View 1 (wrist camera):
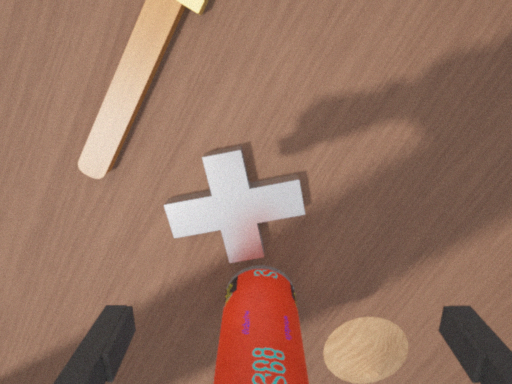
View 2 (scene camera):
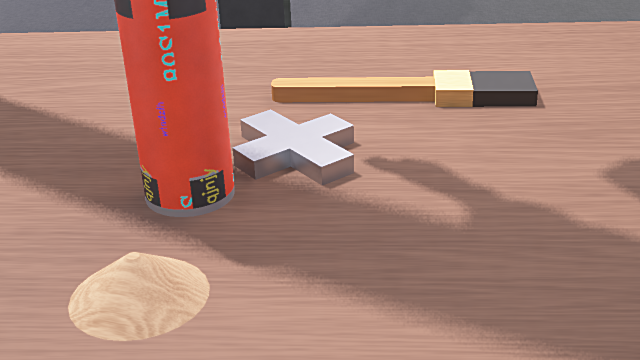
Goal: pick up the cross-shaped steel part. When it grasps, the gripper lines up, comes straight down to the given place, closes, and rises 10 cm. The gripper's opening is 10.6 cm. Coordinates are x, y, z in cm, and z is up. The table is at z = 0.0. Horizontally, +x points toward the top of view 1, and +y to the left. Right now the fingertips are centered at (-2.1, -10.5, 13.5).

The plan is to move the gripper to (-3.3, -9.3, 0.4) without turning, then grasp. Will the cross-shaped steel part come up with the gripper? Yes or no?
No

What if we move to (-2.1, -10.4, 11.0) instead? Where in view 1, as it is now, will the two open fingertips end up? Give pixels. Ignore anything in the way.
(150, 278) and (409, 278)

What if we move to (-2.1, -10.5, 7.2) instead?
(173, 235) and (383, 235)
